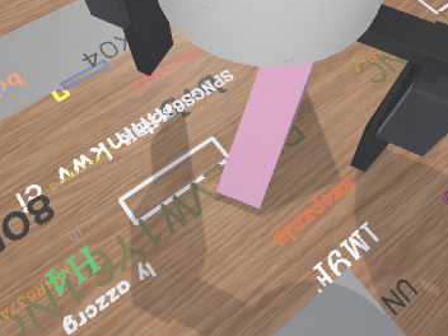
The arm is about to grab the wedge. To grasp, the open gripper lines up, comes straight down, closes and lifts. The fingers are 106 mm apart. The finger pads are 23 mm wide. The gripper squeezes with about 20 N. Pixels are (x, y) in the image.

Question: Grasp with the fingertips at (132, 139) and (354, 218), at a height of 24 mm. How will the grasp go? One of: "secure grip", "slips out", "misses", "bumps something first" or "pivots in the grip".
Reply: misses
